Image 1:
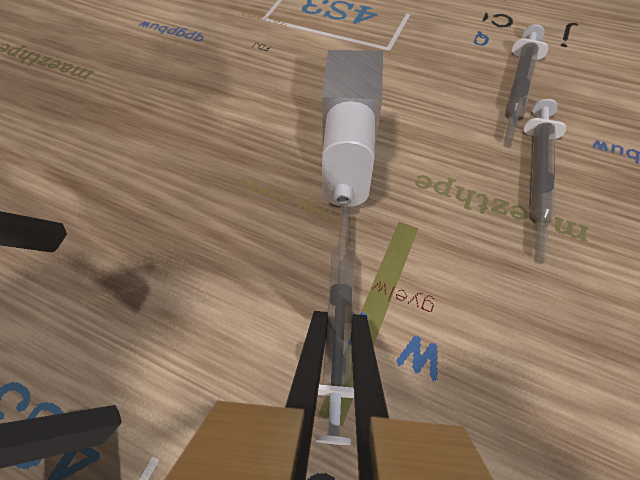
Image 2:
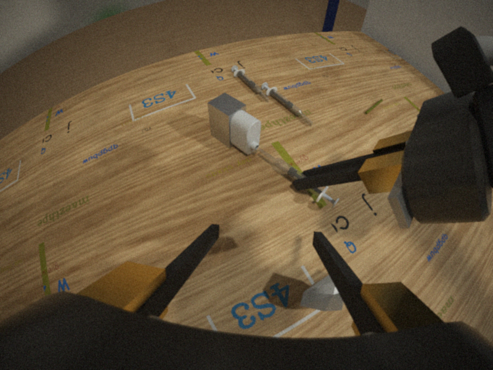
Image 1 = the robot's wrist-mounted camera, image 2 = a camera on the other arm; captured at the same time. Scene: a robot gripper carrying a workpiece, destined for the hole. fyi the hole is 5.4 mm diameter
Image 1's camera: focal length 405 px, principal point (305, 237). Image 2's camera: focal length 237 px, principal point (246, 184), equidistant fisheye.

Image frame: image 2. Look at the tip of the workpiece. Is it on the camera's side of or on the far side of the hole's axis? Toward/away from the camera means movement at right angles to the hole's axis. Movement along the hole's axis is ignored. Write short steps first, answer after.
Image 2: tip at (259, 149), hole at (256, 147)
Image 1: tip at (345, 207), hole at (342, 200)
Let g be the gap along the axis, d the offset away from image 2's camera, and s the offset downward in image 2
s ≈ 0.4 mm
In image 2 it looks 2.9 mm out along the axis: 0.92 g + 0.4 d = 2.9
In image 1 it looks 1.4 mm across the axis (right is positive): 0.58 d - 0.82 s = 1.4
Solving: g = 1.9 mm, d = 3.0 mm
Answer: Far side
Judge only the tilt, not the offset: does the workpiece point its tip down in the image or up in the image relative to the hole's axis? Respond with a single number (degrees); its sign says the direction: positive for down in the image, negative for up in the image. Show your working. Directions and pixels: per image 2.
Tip at (259, 149)
50 mm back along its center line: (299, 177)
If it were straight, that would be at (298, 178)
The difference has a component of 0.9 px up in the image
At about 1.05 px/mm, that's 0.9 / 1.05 = 0.9 mm
Its tail end leans asin(0.9 / 50) = 1° that way, so its tip points down in the image
Answer: 1
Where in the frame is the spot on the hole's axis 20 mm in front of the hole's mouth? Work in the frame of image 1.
(340, 239)
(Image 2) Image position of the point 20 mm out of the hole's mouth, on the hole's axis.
(272, 158)
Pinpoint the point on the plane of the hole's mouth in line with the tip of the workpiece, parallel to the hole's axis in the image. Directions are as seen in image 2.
(257, 148)
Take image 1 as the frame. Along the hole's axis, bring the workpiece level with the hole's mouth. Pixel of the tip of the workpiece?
(345, 203)
